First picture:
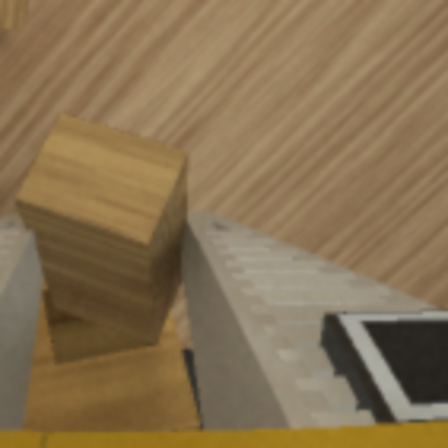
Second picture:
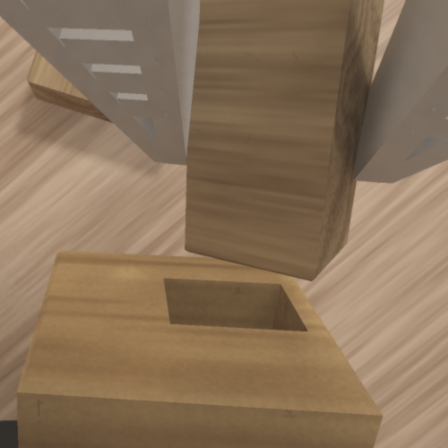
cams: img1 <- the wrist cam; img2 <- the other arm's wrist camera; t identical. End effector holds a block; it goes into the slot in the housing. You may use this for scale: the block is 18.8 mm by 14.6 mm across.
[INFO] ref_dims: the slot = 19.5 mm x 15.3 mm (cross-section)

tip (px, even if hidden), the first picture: (121, 292)
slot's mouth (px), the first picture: (99, 317)
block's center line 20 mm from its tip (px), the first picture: (113, 242)
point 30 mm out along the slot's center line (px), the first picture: (96, 242)
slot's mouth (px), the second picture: (229, 302)
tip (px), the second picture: (265, 249)
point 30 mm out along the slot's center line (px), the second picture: (258, 104)
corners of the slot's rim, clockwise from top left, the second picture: (163, 277), (280, 283), (308, 331), (170, 324)
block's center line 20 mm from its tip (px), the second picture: (277, 112)
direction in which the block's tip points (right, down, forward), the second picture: [0.05, 0.91, 0.41]
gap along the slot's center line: 9.2 mm
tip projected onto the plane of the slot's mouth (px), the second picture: (255, 303)
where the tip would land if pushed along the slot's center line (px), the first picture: (120, 312)

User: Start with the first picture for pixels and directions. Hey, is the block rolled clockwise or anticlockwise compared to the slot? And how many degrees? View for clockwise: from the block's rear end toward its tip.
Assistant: 35 degrees clockwise

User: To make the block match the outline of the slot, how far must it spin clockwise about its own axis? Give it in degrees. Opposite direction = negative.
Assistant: -35

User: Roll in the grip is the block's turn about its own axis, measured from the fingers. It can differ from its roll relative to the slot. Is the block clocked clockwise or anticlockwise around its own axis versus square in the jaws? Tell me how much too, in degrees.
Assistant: 23 degrees clockwise

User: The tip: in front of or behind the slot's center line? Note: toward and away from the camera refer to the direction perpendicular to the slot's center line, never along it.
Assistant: behind

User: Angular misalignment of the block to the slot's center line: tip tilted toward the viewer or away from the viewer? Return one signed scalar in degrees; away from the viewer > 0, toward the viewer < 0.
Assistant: 1

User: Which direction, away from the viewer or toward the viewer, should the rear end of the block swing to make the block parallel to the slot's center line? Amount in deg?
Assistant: 1 degree away

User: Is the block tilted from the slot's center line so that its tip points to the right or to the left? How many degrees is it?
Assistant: 4 degrees right

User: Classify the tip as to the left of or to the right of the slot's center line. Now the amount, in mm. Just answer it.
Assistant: 4.0 mm right

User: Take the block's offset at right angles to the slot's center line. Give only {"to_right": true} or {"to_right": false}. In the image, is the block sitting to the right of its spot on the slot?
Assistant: {"to_right": true}
